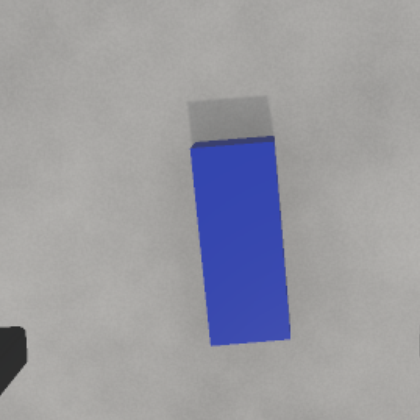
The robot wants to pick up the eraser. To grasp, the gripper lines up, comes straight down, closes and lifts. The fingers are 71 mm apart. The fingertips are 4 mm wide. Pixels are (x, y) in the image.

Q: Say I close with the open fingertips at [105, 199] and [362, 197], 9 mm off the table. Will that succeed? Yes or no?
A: Yes
